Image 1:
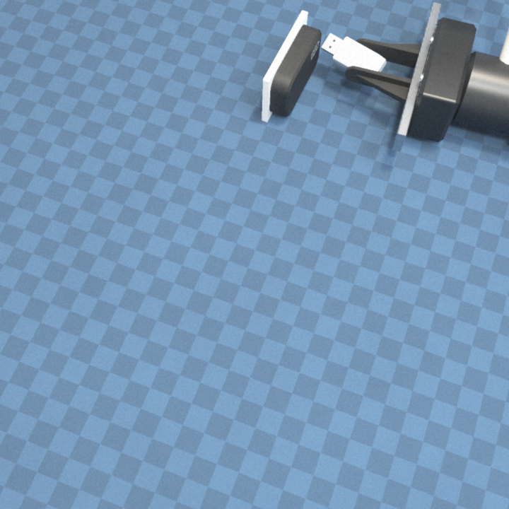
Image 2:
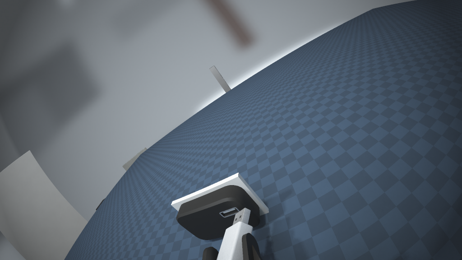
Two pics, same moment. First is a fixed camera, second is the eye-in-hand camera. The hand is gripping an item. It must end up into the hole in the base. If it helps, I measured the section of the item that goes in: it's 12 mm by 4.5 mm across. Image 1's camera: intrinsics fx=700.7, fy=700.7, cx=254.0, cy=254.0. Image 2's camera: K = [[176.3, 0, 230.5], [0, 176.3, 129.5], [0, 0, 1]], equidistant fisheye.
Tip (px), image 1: (326, 41)
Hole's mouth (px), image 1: (314, 50)
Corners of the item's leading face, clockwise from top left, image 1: (330, 32), (331, 35), (321, 49), (321, 47)
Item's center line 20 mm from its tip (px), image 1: (349, 54)
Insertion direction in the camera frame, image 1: [-0.91, -0.38, 0.17]
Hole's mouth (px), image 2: (229, 212)
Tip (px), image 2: (243, 212)
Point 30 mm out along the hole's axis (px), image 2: (225, 250)
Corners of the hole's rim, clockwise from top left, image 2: (220, 213), (235, 207), (239, 211), (224, 216)
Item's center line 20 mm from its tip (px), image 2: (236, 239)
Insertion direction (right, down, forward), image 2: [0.08, -0.42, 0.90]
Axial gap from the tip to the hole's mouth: 4.1 mm
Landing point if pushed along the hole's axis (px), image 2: (243, 207)
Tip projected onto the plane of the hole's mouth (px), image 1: (320, 39)

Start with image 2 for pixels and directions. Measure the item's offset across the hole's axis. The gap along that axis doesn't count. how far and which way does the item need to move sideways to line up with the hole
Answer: 8.8 mm left

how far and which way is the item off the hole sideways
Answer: 8.8 mm right

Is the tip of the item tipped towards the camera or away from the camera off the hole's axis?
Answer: Towards

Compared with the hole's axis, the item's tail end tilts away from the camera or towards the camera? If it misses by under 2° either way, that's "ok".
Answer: Away

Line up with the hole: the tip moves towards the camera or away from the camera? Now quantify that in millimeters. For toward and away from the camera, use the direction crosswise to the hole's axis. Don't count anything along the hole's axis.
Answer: 6.5 mm away

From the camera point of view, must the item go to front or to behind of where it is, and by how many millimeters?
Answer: To behind, 6.5 mm

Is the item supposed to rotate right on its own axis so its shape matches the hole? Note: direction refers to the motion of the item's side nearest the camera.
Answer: Yes

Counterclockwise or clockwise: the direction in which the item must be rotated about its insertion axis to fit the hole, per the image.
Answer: clockwise

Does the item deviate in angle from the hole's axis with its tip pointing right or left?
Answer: Right

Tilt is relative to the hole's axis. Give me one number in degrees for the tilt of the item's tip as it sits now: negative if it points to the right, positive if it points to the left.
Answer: -9°

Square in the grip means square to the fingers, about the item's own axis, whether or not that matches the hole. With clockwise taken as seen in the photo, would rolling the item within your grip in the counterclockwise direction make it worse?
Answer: Yes

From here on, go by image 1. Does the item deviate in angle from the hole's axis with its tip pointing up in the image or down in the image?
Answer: Up
